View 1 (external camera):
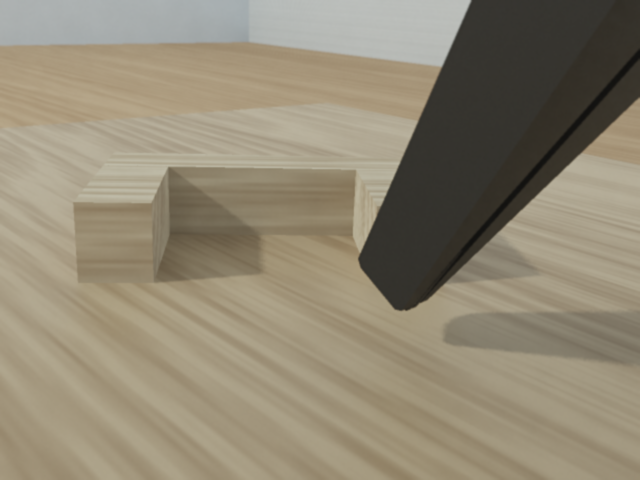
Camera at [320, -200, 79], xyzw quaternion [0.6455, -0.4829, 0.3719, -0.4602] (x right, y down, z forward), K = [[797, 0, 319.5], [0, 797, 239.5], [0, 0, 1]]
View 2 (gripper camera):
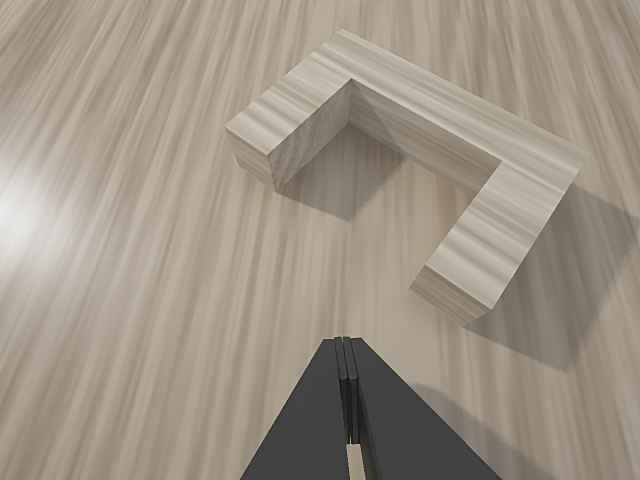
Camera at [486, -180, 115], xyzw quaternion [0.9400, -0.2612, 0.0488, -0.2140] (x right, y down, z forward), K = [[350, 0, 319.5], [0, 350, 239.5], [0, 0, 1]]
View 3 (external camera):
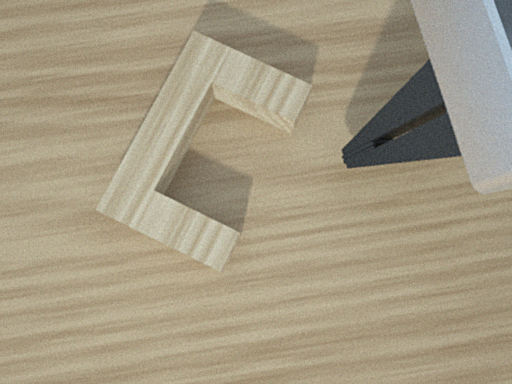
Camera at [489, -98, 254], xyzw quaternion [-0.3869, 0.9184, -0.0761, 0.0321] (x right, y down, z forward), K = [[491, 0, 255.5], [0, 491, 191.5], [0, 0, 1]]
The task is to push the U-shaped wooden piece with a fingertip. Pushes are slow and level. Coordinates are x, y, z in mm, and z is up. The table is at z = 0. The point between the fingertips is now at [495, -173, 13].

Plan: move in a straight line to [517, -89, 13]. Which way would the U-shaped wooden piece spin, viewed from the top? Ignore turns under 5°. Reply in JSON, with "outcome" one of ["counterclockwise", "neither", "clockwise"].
{"outcome": "clockwise"}

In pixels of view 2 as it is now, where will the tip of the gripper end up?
[270, 131]

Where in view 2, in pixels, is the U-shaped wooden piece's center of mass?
[406, 148]

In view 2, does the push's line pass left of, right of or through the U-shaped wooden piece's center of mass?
Left of it
